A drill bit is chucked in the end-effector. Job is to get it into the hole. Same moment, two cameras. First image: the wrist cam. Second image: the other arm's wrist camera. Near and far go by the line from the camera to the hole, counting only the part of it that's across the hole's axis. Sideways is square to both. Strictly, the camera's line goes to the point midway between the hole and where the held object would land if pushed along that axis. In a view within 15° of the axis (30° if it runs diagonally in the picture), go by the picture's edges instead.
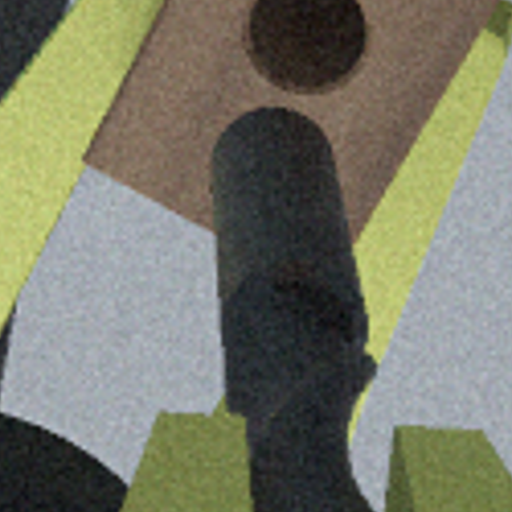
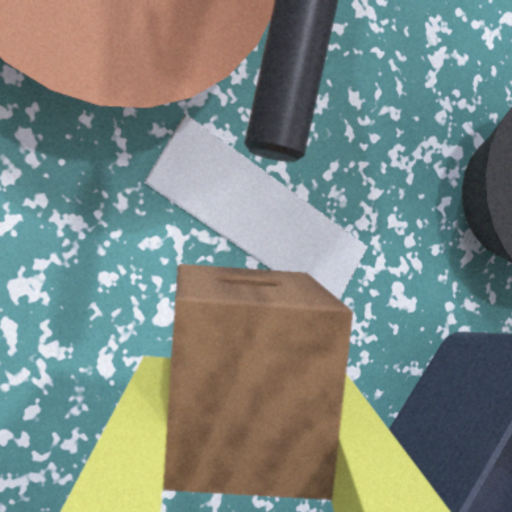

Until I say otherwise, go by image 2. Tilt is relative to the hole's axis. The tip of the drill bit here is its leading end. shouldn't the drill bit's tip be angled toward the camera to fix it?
no
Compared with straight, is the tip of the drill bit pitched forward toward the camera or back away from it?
The tip is pitched forward toward the camera.
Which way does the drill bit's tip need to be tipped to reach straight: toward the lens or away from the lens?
Away from the lens, by 8.4°.
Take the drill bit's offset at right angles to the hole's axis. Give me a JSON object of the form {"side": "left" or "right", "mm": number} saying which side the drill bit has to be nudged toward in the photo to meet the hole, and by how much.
{"side": "left", "mm": 2}
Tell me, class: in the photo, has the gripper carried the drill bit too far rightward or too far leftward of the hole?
It has carried it too far rightward.
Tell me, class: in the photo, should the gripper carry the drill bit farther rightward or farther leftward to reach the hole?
It should carry it farther leftward.
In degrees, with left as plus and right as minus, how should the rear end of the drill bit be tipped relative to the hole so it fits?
+7.3°
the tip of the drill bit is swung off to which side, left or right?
left
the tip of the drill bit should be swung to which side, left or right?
right
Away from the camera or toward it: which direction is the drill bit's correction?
Away from the camera.
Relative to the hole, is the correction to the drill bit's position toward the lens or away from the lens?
Away from the lens
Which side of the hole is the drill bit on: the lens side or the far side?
the lens side
